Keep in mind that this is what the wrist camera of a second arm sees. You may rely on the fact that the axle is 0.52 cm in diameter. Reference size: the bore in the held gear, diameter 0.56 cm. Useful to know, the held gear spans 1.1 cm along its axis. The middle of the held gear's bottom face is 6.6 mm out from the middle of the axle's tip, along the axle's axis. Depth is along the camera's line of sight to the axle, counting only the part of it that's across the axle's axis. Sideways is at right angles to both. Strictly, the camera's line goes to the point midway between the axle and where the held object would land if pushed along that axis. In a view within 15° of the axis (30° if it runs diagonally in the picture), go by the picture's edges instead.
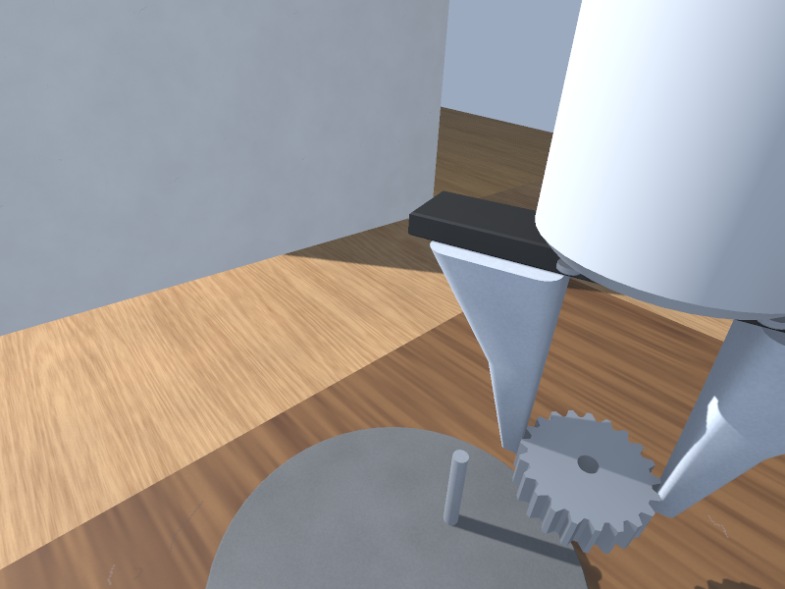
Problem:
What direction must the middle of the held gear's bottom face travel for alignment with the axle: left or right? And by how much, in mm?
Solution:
34.6 mm left
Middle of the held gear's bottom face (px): [577, 487]
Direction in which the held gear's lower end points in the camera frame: [-0.02, 0.79, 0.61]
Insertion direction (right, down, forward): [-0.04, 0.85, 0.52]
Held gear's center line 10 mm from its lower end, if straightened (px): [586, 463]
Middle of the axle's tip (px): [460, 456]
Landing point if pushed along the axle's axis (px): [572, 501]
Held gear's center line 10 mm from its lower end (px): [586, 467]

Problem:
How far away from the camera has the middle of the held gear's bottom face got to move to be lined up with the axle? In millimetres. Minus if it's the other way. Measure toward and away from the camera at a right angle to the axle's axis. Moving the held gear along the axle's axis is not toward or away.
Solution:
+1.9

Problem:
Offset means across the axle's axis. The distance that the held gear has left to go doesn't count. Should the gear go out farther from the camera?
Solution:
Yes
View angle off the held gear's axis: 36 degrees
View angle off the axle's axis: 41 degrees
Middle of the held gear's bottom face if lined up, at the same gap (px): [463, 441]

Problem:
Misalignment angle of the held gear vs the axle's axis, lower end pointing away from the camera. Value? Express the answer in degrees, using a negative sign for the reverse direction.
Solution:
+6

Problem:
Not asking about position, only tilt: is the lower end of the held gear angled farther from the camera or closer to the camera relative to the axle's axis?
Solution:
Farther
